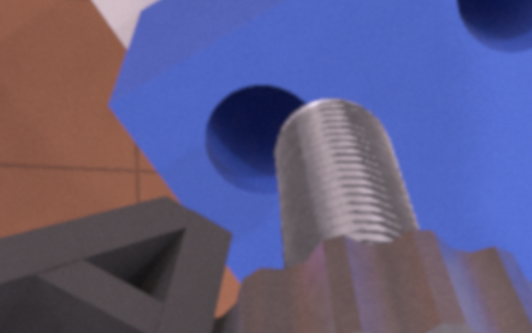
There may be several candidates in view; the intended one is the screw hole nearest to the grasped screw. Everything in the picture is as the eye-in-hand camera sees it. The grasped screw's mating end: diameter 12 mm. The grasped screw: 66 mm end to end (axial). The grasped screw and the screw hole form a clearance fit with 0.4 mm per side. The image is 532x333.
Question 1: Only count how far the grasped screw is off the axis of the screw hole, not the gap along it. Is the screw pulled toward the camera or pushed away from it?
pulled

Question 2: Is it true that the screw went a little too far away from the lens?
No

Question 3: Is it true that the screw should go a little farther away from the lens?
Yes

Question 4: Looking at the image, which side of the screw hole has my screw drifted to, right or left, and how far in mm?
Right, 7 mm
